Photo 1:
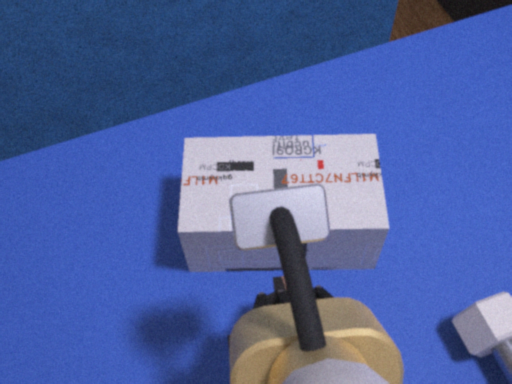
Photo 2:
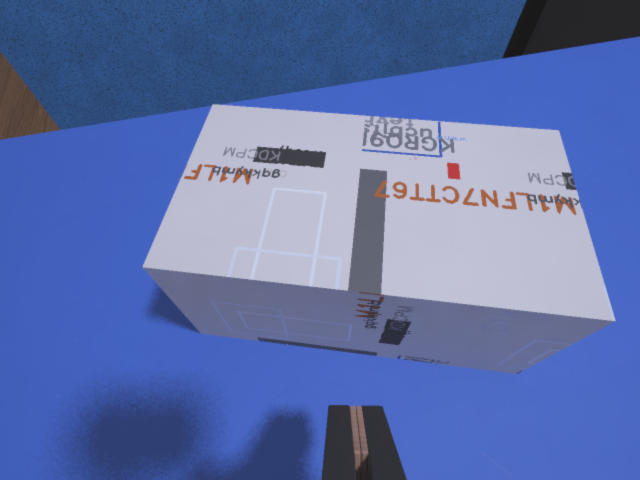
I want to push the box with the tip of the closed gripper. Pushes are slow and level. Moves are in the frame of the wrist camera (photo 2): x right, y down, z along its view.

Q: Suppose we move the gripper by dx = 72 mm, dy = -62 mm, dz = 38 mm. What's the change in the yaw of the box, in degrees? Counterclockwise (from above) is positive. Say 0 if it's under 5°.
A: 22

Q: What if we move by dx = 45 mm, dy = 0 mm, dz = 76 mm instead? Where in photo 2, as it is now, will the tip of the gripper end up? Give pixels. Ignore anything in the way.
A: [423, 359]

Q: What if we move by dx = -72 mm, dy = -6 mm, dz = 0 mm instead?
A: [151, 411]

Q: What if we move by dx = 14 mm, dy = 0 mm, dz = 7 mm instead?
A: [389, 417]

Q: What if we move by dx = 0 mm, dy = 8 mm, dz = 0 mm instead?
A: [355, 449]
